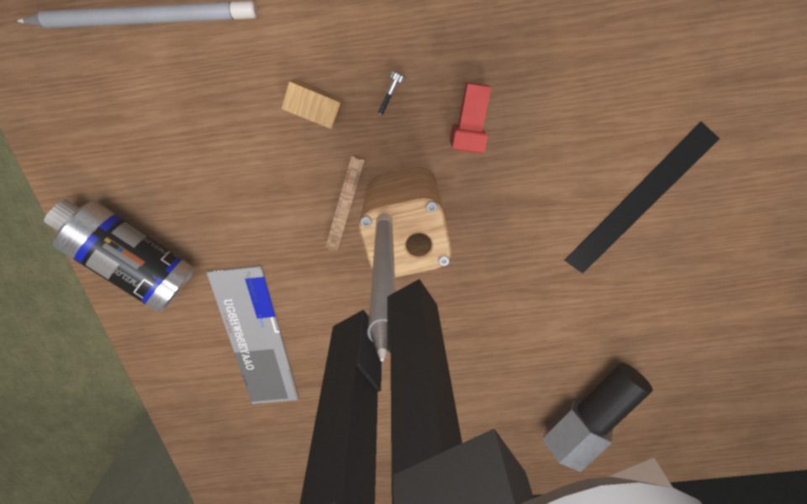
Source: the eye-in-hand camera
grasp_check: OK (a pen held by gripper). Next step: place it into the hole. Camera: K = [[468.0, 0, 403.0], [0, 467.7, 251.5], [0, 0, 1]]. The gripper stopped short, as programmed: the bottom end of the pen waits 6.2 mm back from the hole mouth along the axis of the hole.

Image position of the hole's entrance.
(418, 245)
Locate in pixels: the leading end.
(384, 220)
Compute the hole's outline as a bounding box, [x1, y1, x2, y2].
[405, 233, 431, 257]
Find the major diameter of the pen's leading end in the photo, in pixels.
13 px
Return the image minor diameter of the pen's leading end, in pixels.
12 px
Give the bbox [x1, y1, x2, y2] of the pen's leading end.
[378, 214, 390, 226]
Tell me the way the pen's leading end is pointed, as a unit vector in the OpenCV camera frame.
[-0.03, -0.34, 0.94]
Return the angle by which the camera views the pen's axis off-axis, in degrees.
16.2°
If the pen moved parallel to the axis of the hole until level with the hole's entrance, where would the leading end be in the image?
(384, 216)
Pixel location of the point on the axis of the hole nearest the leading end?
(419, 250)
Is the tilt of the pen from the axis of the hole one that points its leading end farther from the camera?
yes
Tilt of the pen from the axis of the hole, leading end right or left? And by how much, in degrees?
left, 1.6°
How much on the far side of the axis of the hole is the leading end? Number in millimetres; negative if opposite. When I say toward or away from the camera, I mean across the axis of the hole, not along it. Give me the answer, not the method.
-18
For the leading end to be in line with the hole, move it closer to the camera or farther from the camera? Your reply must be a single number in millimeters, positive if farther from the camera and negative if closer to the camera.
18
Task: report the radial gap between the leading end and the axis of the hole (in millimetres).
26 mm
